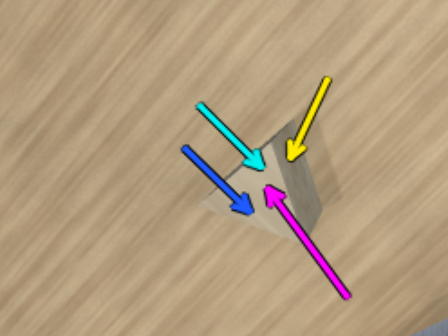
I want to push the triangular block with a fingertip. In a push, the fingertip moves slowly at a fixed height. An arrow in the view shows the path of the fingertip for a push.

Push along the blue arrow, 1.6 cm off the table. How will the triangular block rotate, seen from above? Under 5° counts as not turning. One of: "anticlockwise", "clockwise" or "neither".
anticlockwise
